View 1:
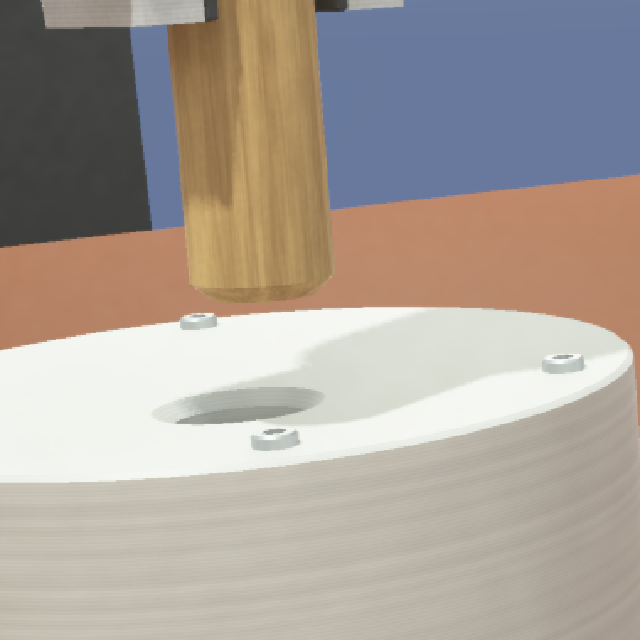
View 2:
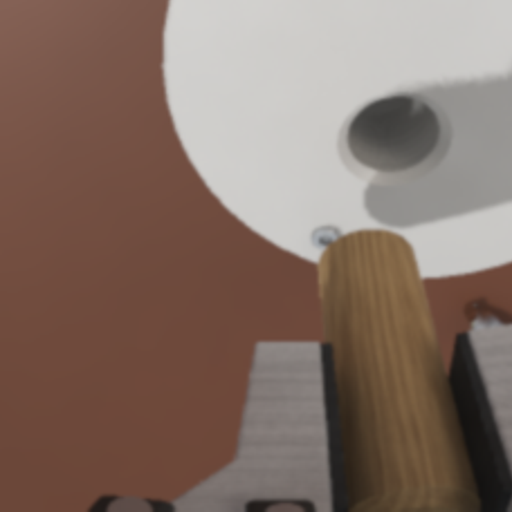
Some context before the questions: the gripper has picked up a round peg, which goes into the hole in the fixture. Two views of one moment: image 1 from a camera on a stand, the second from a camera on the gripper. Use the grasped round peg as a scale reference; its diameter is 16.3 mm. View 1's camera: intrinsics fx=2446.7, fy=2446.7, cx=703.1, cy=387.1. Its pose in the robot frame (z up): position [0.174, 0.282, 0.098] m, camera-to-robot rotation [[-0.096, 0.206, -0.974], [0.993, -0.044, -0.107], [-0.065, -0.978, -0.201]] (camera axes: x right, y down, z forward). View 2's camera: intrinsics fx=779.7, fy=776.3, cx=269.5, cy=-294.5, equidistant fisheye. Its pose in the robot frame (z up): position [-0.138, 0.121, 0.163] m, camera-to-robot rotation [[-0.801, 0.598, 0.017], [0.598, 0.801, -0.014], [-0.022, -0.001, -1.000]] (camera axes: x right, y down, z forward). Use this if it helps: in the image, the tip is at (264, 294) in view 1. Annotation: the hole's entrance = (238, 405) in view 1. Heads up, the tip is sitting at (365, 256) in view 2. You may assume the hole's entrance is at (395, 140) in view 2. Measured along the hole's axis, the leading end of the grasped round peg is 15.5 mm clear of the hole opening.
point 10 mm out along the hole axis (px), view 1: (230, 323)
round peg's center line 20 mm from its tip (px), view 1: (249, 117)
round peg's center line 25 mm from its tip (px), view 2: (383, 357)
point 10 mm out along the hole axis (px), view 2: (402, 170)
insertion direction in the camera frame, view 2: [0.02, 0.00, 1.00]
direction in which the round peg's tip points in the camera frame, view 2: [0.00, 0.00, 1.00]
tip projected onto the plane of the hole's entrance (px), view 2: (358, 206)
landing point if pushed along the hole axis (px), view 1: (277, 427)
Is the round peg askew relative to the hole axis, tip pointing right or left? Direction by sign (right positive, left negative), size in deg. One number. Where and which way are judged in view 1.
-1
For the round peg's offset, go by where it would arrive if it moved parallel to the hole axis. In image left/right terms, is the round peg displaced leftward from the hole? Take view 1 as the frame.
No
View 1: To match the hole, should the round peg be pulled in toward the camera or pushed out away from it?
Pushed out
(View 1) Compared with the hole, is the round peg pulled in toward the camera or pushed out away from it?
Pulled in
